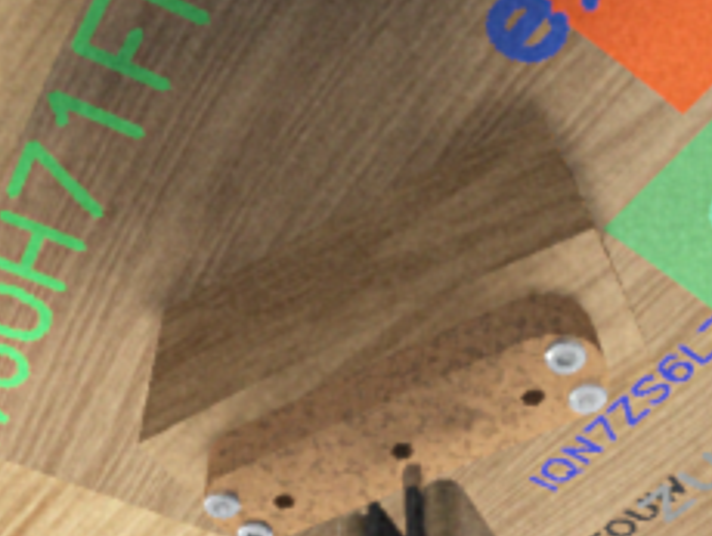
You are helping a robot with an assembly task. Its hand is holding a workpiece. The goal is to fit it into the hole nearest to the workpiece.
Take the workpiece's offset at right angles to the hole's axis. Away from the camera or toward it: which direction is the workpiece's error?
Toward the camera.
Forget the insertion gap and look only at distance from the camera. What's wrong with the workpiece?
Too close to the camera.
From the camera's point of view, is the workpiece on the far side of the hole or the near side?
The near side
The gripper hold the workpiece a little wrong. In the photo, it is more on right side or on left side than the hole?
Right side
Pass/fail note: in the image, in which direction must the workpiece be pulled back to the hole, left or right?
Left
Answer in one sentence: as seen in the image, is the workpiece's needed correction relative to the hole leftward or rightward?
Its needed correction is leftward.
